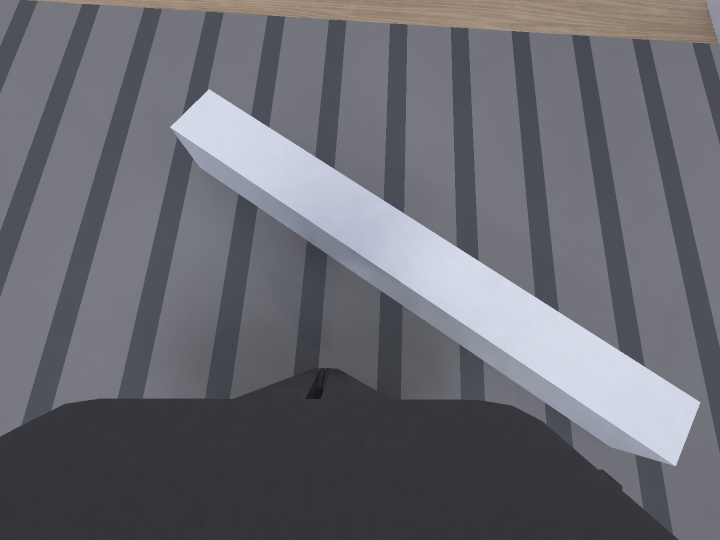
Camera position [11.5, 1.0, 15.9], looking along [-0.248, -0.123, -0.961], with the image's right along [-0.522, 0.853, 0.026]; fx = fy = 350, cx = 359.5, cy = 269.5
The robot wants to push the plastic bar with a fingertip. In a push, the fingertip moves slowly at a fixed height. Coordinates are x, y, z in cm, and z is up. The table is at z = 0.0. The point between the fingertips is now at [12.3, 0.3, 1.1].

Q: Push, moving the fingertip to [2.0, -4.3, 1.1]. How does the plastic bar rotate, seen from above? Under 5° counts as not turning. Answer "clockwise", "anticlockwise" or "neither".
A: clockwise

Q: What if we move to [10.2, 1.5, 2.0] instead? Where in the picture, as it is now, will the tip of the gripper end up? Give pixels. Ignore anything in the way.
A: [379, 347]
